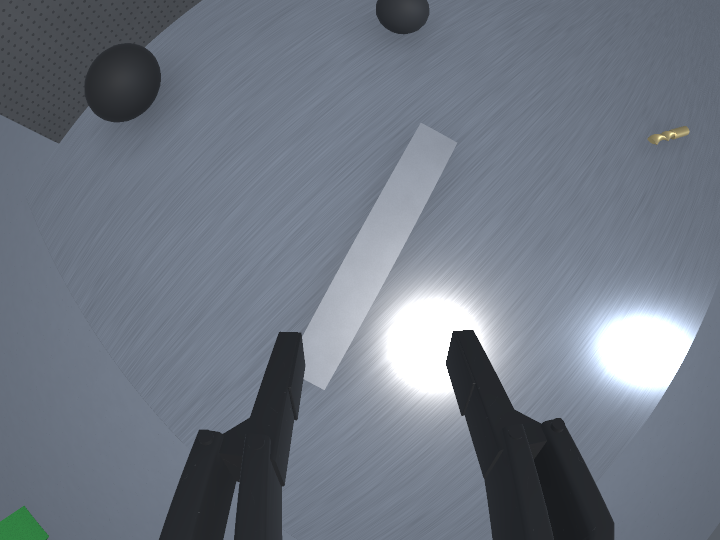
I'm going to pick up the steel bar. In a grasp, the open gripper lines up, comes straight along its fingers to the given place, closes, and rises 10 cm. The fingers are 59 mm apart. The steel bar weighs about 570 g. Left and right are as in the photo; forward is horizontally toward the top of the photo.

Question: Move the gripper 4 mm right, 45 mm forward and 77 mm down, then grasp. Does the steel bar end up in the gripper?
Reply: No.
